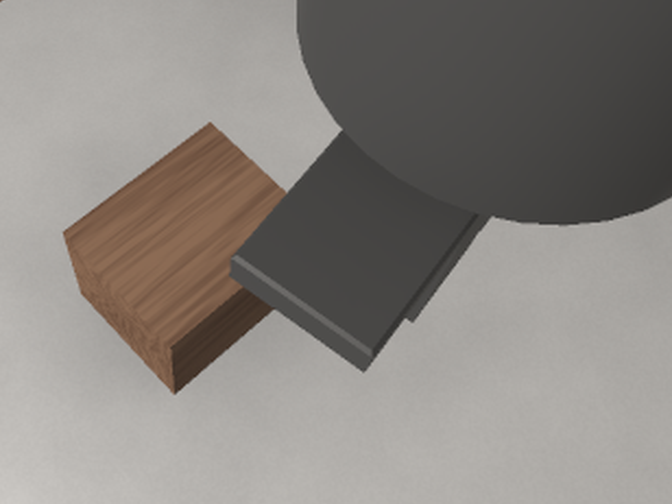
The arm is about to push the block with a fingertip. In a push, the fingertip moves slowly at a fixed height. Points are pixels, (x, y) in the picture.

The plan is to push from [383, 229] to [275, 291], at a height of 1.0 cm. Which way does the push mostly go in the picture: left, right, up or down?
left

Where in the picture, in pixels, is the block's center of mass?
[192, 260]

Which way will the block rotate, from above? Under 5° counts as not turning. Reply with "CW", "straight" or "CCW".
CW
